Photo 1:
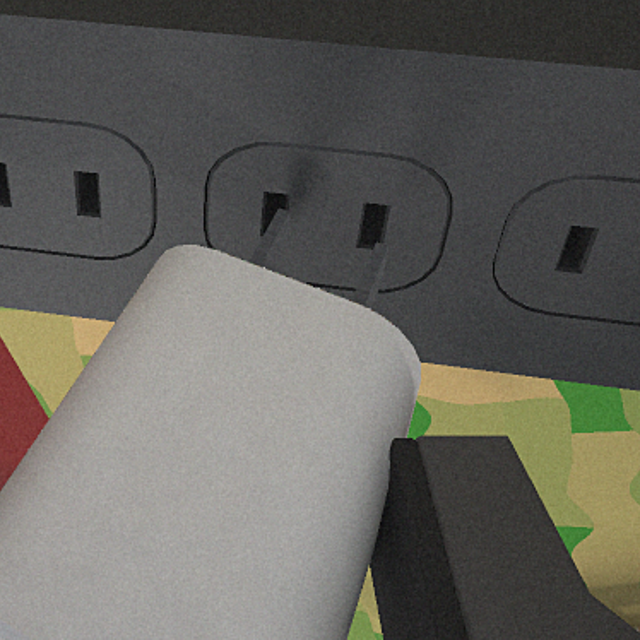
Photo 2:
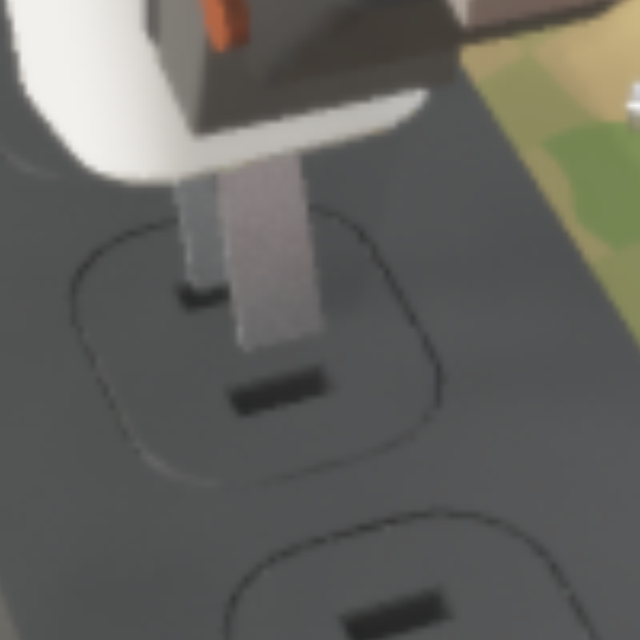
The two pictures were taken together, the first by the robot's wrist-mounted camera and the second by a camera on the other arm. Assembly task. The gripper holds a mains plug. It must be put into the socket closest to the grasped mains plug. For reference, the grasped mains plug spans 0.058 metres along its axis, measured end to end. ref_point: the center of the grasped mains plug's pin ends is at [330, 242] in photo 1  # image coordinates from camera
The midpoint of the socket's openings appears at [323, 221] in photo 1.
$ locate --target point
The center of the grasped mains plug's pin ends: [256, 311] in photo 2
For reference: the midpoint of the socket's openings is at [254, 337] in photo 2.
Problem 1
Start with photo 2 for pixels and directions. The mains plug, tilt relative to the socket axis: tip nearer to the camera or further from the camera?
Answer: Nearer

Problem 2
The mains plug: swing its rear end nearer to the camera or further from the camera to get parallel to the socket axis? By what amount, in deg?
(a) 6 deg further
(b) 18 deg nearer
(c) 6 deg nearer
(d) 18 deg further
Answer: b

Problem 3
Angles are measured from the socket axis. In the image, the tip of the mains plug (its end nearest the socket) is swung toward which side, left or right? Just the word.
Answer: right

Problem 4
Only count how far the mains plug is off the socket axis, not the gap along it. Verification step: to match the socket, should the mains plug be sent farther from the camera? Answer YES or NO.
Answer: YES

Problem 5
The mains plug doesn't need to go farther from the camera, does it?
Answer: Yes, it does.
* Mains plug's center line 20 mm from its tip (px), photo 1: [272, 365]
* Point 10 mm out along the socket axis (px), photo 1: [322, 281]
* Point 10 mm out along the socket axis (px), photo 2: [249, 241]
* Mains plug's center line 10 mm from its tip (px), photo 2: [238, 193]
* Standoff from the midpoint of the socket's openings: 3.6 mm
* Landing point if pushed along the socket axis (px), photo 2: [258, 345]
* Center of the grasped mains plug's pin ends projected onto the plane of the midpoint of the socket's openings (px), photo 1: [330, 221]

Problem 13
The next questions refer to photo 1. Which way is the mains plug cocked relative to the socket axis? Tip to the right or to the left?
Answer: Right

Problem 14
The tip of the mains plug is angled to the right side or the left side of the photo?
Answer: It is angled to the right side.
